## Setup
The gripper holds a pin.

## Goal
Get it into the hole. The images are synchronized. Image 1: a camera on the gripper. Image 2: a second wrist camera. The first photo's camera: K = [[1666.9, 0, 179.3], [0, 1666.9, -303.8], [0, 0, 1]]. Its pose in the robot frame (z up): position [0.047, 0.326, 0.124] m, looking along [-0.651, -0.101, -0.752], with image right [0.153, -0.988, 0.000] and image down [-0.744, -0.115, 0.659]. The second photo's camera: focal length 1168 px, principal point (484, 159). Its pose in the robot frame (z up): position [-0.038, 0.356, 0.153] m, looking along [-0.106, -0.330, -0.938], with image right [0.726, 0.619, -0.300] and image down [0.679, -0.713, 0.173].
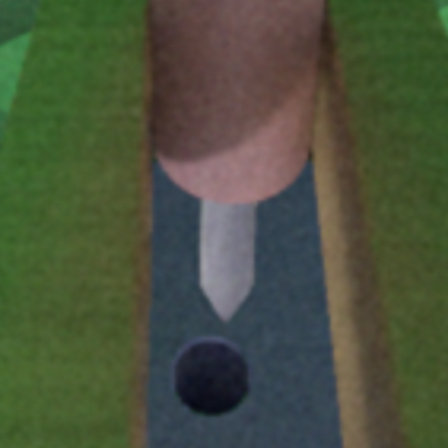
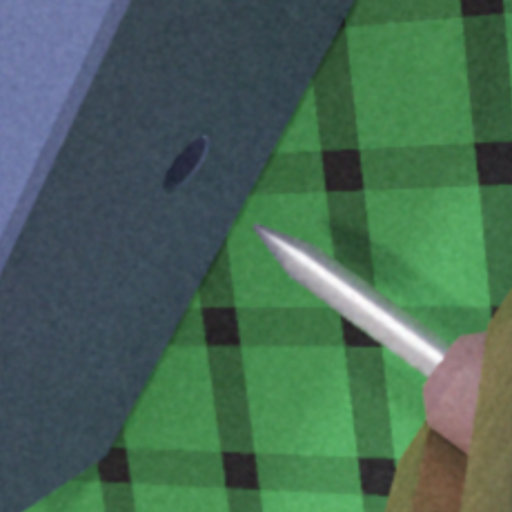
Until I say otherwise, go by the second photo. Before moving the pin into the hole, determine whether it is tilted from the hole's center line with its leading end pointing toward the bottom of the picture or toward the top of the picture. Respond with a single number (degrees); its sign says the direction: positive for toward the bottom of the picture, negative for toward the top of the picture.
0
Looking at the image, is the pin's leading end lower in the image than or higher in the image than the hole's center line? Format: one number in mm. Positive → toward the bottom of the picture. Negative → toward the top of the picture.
0.8
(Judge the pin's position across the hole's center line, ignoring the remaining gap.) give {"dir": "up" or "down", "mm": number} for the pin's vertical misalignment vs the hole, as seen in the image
{"dir": "down", "mm": 0.8}
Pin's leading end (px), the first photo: (225, 318)
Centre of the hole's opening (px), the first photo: (211, 375)
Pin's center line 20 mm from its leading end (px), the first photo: (231, 154)
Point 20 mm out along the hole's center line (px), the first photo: (214, 225)
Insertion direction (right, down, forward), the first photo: [0.00, 0.75, 0.66]
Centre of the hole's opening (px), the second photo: (186, 164)
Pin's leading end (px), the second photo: (254, 225)
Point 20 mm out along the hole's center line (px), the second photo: (369, 297)
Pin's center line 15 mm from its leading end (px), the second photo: (392, 326)
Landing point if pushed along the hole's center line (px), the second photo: (182, 173)
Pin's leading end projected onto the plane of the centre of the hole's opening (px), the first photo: (223, 375)
